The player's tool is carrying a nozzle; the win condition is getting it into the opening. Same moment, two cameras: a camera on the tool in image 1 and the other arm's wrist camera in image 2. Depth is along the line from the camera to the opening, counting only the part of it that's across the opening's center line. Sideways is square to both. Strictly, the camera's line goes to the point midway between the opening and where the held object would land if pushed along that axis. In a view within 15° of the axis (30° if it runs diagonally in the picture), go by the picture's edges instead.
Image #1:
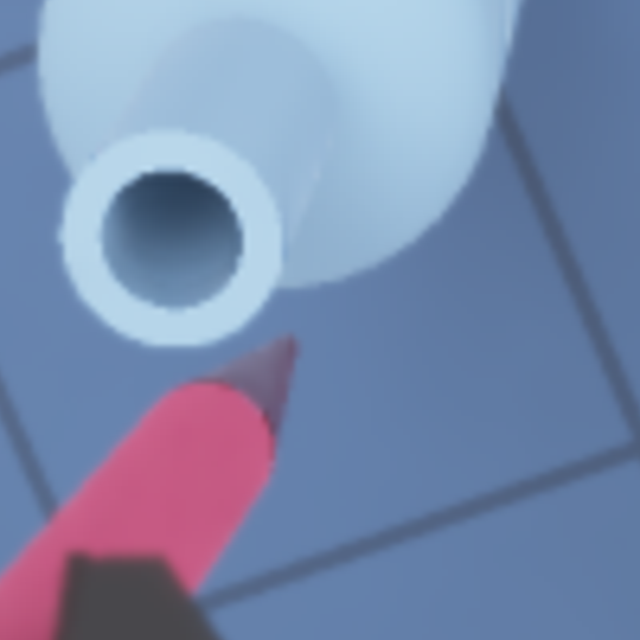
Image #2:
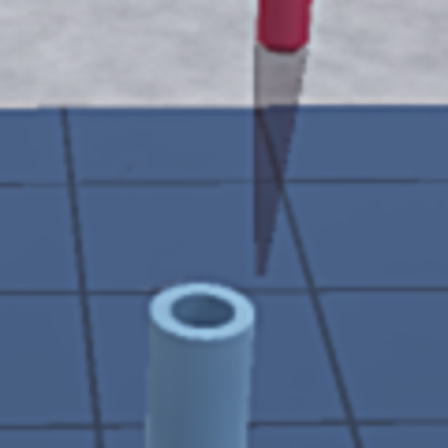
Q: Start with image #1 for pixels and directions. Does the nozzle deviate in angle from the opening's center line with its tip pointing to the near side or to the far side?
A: far side
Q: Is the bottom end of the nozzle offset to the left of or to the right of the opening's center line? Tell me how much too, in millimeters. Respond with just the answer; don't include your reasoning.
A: 7.8 mm right
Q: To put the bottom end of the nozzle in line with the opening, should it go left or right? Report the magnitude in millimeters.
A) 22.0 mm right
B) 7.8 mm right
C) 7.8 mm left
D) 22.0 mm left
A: C
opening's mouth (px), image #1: (171, 239)
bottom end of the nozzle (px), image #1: (287, 345)
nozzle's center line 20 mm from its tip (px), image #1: (230, 418)
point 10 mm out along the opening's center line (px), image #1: (141, 295)
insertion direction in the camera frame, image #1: [0.16, -0.15, 0.98]
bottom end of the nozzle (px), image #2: (260, 275)
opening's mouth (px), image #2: (202, 310)
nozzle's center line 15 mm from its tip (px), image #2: (271, 147)
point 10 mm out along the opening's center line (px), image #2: (206, 235)
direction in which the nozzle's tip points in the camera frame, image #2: [-0.05, 0.95, 0.31]
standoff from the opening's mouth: 8.0 mm
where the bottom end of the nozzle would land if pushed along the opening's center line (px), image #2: (256, 336)
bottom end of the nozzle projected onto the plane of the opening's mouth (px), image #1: (305, 298)
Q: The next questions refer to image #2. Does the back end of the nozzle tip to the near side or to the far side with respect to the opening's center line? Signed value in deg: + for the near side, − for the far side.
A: -8
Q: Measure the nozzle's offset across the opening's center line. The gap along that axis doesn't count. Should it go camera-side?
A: No.
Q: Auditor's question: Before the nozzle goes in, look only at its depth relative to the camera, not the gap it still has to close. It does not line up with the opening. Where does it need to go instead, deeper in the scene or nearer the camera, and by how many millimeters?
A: Deeper in the scene, 4.7 mm
